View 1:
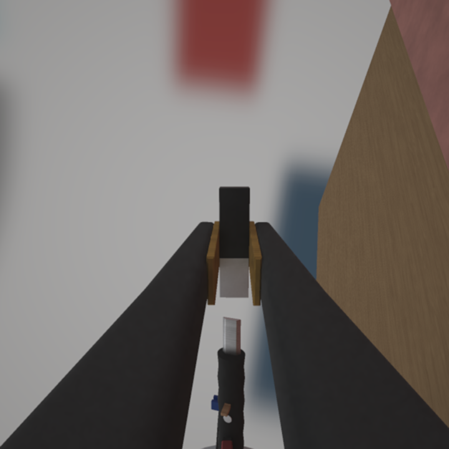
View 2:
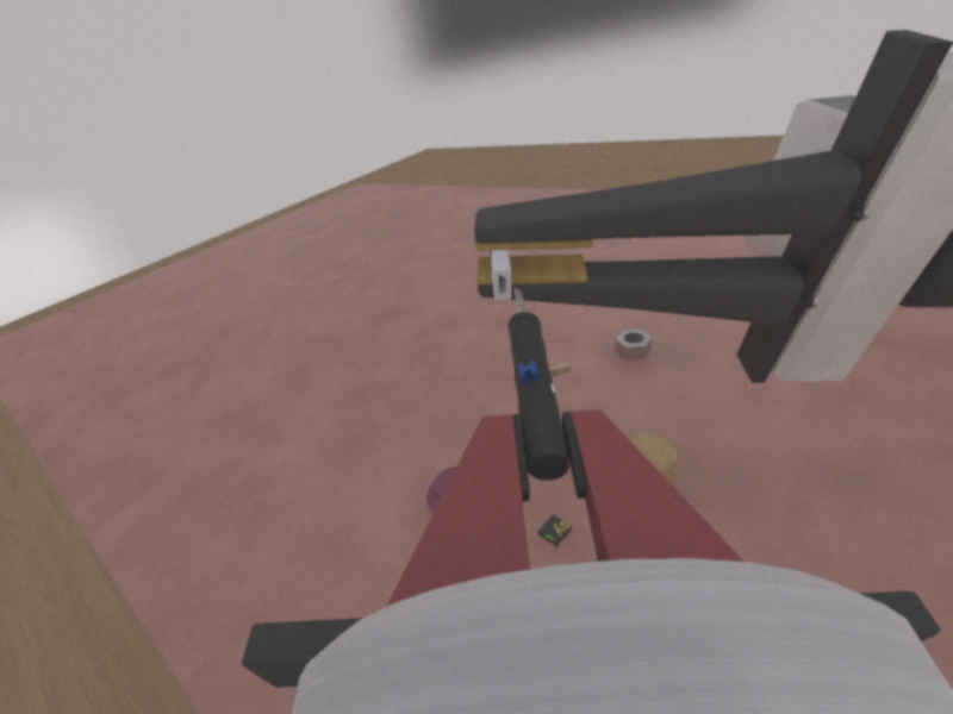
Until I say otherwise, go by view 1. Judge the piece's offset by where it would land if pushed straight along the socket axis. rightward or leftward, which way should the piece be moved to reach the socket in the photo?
rightward

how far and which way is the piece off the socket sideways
1 mm left

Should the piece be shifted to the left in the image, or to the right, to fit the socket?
It should be shifted to the right.

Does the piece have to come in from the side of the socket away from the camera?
No
